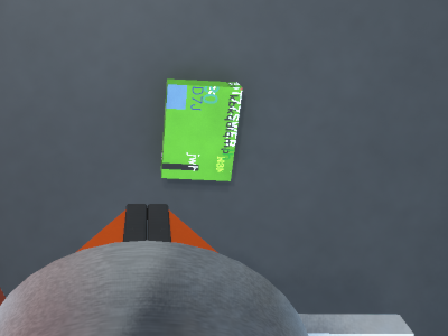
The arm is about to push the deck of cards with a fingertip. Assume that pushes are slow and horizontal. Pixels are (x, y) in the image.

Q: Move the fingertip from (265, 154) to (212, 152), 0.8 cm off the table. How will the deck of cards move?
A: It slides, and turns clockwise by about 20° (seen from above).

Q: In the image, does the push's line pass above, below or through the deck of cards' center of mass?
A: Below it

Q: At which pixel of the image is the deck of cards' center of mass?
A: (199, 130)
